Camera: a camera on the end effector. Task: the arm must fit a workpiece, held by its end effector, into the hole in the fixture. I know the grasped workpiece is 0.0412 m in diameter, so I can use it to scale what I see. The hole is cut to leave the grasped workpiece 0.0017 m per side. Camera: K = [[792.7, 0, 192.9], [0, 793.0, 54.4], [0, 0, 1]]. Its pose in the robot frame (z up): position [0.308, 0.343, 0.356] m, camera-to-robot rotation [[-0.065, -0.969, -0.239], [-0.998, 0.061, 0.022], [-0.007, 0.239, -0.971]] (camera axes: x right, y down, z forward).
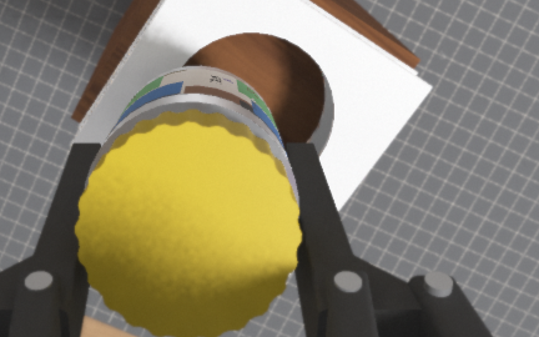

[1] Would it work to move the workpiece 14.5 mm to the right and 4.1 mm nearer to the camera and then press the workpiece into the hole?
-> No. Swing the workpiece's rear end 7° further from the camera, pivoting on its leading end. Then make that move, and guide it straight in.
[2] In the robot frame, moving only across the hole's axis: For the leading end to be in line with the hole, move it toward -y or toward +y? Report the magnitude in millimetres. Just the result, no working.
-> 14.3 mm -y
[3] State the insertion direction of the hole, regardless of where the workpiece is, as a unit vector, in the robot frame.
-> [0.00, 0.00, -1.00]
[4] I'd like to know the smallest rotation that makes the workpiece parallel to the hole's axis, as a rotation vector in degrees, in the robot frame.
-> [1, -7, 0]
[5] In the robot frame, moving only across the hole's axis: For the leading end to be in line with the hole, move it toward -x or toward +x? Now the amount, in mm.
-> 4.6 mm +x
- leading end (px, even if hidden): (197, 143)
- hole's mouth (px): (250, 114)
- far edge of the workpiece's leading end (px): (204, 213)
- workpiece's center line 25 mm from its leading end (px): (194, 169)
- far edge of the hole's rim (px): (256, 192)
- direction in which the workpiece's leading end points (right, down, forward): [0.03, -0.12, 0.99]
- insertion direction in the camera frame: [0.01, -0.24, 0.97]
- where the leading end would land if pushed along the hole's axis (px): (197, 134)
